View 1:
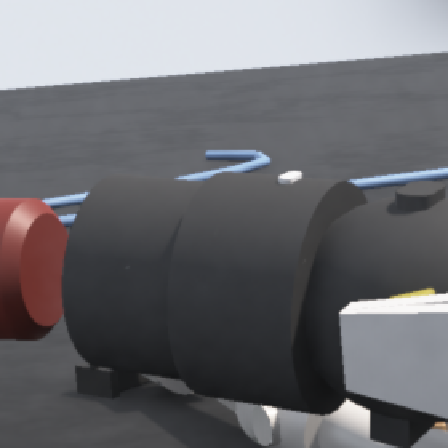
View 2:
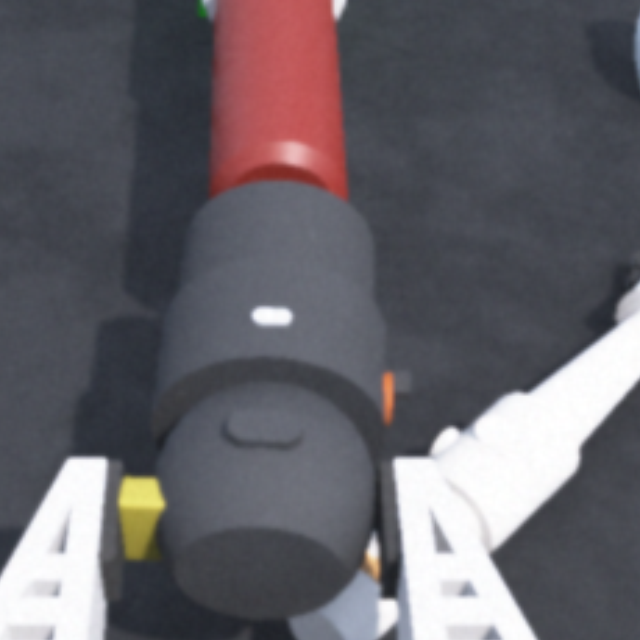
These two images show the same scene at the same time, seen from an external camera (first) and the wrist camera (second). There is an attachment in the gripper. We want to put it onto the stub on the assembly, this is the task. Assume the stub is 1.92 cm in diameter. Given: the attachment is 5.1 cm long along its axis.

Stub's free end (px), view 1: (47, 269)
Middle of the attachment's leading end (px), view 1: (109, 270)
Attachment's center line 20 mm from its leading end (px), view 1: (251, 287)
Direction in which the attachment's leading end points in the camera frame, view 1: [-0.82, -0.07, 0.57]
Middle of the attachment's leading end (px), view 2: (279, 251)
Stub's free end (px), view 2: (278, 208)
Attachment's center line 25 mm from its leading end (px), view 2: (270, 395)
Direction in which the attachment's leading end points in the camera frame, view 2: [0.06, -0.82, 0.58]
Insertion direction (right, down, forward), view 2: [0.00, -0.77, 0.64]
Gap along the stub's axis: 9.2 mm
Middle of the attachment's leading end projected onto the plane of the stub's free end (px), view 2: (278, 207)
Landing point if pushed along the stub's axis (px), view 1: (47, 269)
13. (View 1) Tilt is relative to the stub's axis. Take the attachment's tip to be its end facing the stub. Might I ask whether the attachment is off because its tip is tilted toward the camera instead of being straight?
No
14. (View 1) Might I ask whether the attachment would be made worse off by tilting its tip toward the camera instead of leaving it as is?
No
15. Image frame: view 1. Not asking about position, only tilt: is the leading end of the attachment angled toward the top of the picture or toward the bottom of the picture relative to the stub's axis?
Up
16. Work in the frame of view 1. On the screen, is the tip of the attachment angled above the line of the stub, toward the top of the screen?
Yes
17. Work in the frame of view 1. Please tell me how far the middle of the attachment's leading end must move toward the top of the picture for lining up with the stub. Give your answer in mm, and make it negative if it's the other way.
-0.1
